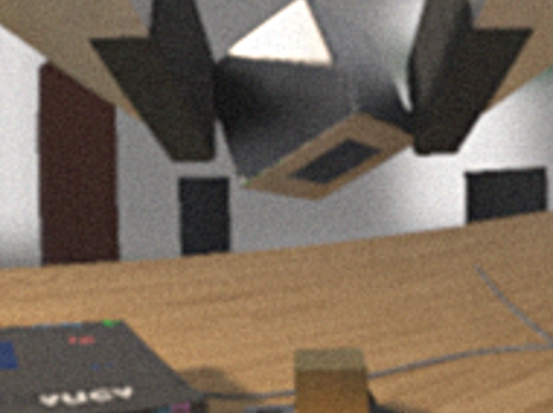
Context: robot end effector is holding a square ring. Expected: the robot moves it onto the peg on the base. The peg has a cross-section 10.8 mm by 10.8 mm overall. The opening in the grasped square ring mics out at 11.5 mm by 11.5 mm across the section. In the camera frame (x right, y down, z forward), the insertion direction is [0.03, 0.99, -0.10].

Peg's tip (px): [329, 358]
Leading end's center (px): [336, 163]
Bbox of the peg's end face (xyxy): [293, 347, 367, 370]
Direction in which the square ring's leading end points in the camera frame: [0.36, 0.82, -0.44]
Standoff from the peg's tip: 30.5 mm
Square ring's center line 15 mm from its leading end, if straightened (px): [333, 63]

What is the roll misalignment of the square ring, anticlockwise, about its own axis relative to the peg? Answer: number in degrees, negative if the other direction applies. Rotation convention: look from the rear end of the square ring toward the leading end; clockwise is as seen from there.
-30

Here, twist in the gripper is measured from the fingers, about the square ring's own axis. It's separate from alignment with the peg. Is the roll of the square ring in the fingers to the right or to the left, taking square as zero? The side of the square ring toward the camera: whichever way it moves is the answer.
Left

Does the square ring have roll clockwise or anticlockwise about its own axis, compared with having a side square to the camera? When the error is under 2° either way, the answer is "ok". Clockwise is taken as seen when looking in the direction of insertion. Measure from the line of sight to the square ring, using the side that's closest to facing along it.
Clockwise

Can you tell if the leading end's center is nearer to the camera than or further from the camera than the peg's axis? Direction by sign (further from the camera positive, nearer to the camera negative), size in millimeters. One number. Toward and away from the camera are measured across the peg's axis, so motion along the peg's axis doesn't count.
-1.4

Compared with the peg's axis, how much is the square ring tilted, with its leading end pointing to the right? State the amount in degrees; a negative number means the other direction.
19

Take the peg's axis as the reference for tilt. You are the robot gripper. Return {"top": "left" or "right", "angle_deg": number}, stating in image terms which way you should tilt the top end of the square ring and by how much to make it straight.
{"top": "right", "angle_deg": 19}

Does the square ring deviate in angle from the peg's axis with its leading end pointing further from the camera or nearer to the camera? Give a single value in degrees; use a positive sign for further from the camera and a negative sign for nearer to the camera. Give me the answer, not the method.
-22
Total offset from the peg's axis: 2.3 mm
